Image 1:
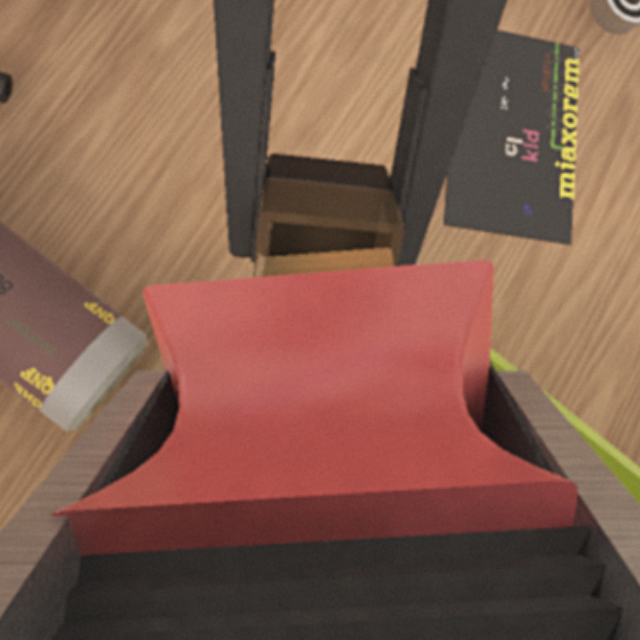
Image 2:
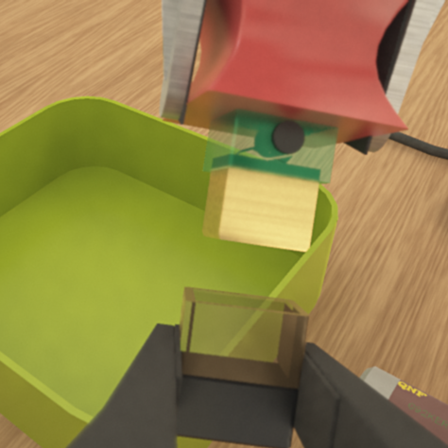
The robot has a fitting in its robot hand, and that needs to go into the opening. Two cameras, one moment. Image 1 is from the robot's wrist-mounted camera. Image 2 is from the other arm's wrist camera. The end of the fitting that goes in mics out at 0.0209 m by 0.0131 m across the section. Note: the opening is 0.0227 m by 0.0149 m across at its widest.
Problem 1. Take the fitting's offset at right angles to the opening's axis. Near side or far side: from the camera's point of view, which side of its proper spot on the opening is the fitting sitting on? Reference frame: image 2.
Near side

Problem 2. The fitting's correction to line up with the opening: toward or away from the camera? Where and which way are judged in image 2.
Away

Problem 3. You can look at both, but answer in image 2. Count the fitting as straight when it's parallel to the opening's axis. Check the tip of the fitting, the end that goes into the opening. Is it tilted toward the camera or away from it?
Toward the camera

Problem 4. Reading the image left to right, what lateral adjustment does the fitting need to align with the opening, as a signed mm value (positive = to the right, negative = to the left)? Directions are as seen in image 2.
-0.7 mm

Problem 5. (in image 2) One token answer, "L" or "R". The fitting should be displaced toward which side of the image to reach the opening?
L

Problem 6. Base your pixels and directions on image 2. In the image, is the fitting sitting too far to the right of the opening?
Yes
